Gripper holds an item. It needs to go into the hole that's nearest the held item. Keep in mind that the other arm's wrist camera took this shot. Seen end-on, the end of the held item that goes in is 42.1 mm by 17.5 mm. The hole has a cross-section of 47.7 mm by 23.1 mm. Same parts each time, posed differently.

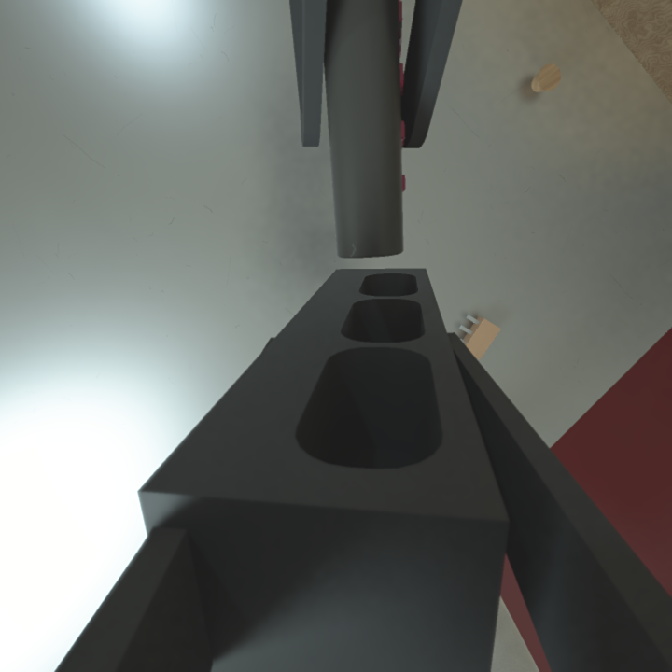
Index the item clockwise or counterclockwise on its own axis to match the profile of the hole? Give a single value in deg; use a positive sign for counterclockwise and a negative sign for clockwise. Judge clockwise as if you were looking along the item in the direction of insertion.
-1
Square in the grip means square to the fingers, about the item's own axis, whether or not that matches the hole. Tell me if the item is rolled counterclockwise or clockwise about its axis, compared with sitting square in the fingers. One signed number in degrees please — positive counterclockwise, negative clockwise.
-16
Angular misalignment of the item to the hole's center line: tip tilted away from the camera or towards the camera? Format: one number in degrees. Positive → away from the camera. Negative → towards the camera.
0
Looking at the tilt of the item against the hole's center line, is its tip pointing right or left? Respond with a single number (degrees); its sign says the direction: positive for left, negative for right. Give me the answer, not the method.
-2
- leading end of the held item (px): (372, 248)
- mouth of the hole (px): (384, 316)
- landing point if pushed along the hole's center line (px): (373, 315)

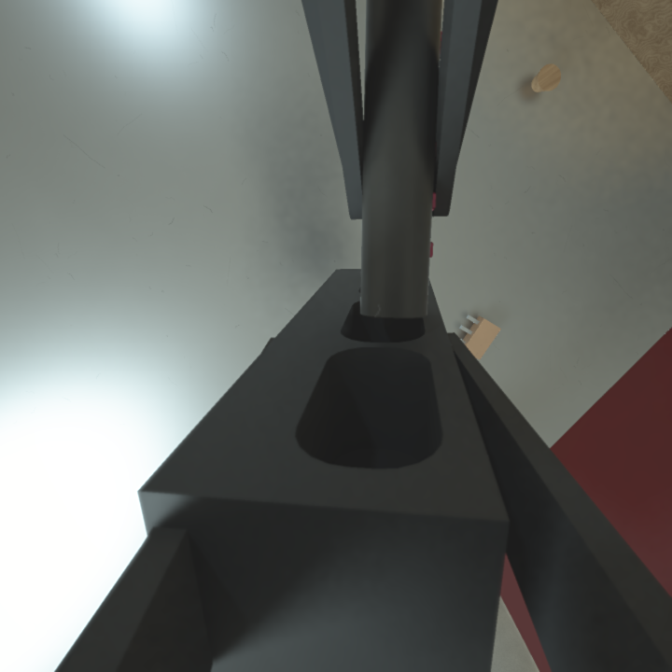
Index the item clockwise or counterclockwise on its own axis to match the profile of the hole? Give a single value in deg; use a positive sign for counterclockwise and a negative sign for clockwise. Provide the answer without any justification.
0
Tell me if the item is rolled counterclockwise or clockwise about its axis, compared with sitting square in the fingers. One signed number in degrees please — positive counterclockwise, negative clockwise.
0
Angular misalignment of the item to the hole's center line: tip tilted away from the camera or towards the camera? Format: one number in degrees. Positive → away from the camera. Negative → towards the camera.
-8
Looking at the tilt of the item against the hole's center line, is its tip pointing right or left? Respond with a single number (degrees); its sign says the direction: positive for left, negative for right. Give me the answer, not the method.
1
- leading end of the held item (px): (394, 309)
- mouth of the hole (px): (384, 316)
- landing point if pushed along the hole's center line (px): (393, 319)

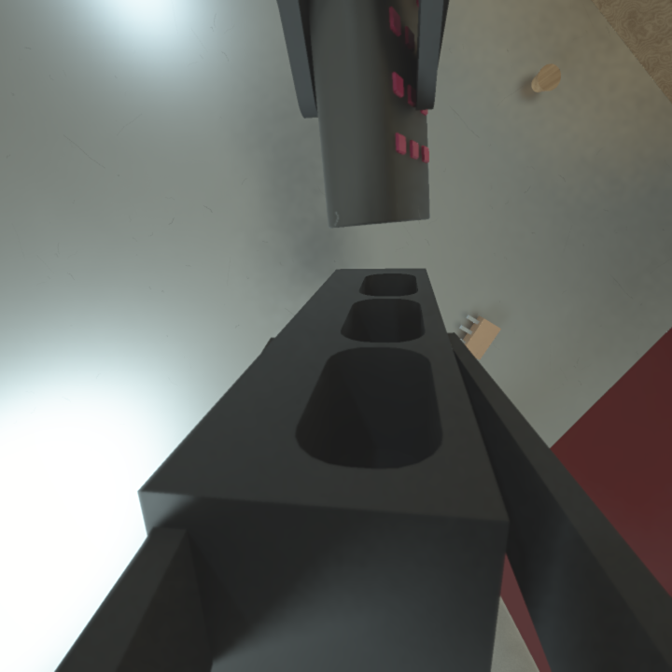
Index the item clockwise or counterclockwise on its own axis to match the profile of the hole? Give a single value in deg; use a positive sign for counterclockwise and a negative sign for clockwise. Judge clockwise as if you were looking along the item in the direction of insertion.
18
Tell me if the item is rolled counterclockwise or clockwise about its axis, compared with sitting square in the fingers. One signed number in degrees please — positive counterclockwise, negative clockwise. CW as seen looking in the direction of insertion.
-18
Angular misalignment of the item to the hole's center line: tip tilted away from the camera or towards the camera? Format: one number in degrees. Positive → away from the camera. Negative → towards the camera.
-4
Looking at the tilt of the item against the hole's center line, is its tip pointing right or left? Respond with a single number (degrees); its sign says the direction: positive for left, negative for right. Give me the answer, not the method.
-4
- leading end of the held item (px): (383, 223)
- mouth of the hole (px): (384, 316)
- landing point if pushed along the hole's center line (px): (383, 322)

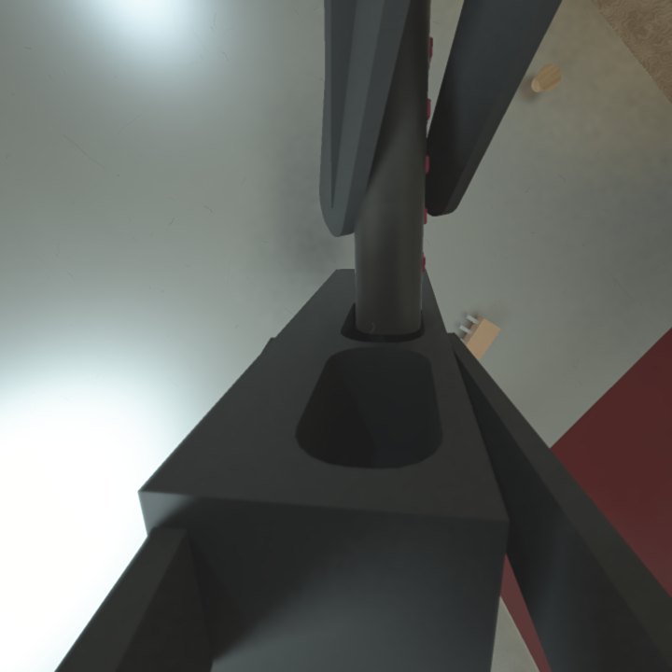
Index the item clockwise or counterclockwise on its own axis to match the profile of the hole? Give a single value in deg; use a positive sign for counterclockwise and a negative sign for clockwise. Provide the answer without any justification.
0
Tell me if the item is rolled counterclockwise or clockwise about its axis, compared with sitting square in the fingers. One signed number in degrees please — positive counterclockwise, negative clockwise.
-30
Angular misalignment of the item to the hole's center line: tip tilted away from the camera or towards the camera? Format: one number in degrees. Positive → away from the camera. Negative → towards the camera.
0
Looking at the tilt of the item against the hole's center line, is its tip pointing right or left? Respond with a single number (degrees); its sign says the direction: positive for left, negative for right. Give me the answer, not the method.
0
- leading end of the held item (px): (389, 313)
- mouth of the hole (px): (384, 316)
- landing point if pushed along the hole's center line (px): (389, 316)

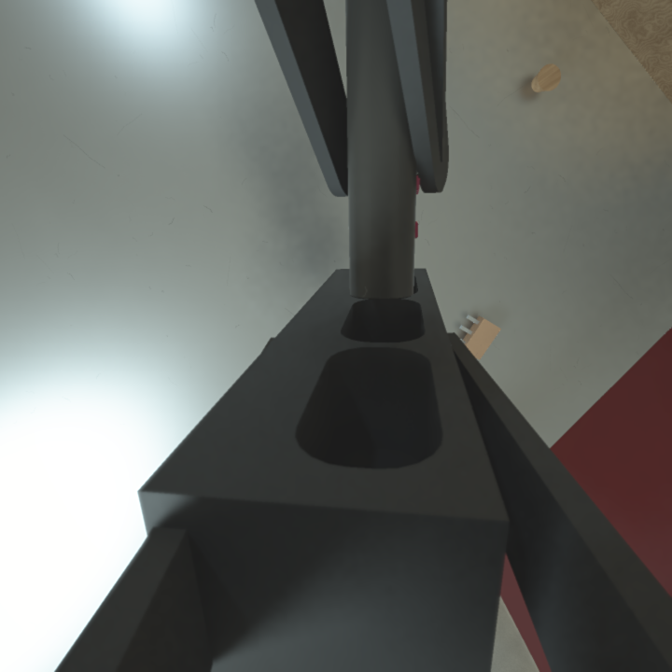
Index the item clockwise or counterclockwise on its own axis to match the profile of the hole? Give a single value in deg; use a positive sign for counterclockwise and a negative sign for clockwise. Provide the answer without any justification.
2
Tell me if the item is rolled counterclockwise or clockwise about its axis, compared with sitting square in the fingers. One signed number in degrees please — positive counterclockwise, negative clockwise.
17
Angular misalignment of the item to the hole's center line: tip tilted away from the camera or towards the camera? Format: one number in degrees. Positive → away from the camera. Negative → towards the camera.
-2
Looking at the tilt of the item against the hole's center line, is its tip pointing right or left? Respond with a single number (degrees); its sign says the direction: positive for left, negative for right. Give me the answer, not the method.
0
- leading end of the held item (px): (384, 286)
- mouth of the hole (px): (384, 316)
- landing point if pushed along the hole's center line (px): (384, 313)

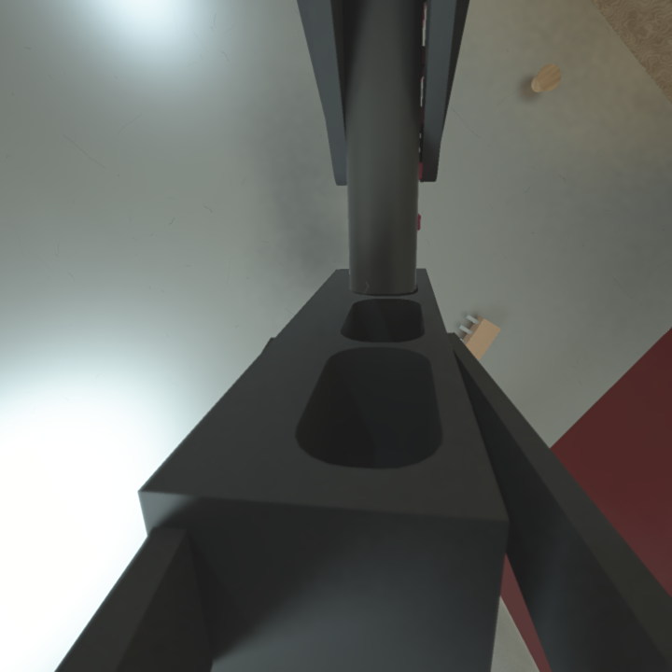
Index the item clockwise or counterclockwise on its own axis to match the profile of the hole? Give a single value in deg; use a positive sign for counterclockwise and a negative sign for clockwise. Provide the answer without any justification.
0
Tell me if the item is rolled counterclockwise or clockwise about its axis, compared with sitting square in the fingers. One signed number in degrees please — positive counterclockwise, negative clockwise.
0
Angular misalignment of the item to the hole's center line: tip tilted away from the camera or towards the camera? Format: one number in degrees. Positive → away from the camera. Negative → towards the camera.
0
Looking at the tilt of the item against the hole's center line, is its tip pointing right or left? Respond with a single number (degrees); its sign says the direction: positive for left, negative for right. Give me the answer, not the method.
0
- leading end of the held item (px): (384, 279)
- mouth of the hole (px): (384, 316)
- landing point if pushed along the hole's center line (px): (384, 316)
